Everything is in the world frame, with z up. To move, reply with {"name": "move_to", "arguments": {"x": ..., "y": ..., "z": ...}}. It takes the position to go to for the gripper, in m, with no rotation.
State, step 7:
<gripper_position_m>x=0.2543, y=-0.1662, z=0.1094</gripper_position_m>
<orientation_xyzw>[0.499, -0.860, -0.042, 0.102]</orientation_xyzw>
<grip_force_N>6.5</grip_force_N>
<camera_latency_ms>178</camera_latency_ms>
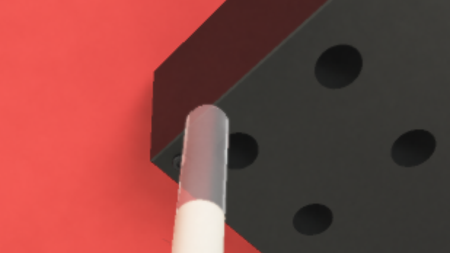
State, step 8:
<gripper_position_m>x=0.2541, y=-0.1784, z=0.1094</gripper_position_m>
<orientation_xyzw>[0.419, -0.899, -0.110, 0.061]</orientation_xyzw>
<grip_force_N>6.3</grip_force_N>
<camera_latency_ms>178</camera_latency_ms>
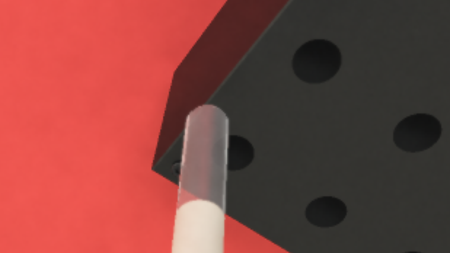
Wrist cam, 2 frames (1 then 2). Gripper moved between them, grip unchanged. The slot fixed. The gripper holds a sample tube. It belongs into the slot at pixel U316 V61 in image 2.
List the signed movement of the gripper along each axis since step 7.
x=-0.0002, y=-0.0122, z=0.0000
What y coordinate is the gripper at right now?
-0.1784
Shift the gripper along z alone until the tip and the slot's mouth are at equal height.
{"name": "move_to", "arguments": {"x": 0.2541, "y": -0.1784, "z": 0.0981}}
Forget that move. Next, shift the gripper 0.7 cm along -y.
{"name": "move_to", "arguments": {"x": 0.2541, "y": -0.1854, "z": 0.1094}}
